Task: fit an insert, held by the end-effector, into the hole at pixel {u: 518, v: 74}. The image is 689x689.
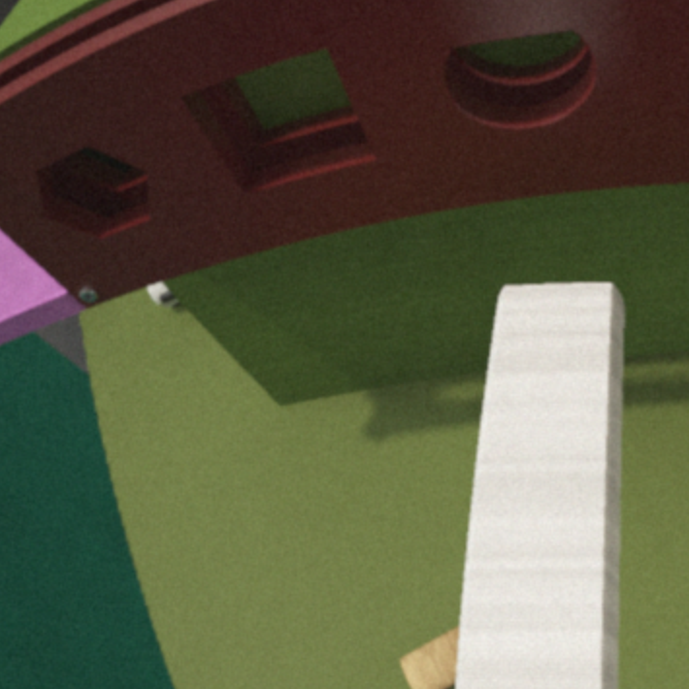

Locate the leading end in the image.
[560, 309]
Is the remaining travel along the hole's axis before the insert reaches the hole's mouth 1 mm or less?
no
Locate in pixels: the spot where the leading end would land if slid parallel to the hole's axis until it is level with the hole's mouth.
[557, 184]
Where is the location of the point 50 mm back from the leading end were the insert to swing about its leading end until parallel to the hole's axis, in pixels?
[572, 563]
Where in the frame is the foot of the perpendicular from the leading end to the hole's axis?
[515, 199]
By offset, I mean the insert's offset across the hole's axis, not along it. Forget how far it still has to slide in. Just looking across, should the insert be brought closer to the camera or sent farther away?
closer
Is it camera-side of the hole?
No.
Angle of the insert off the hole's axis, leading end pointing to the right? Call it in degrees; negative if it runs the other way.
5
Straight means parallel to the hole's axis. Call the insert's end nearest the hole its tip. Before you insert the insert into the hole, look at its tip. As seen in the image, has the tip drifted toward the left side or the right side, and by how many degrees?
The right side, 5 degrees
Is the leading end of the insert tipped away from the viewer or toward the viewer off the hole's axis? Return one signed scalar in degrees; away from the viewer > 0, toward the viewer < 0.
7
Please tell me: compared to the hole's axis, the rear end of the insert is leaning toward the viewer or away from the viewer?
toward
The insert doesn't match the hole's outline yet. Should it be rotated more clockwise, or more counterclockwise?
It should be rotated more counterclockwise.
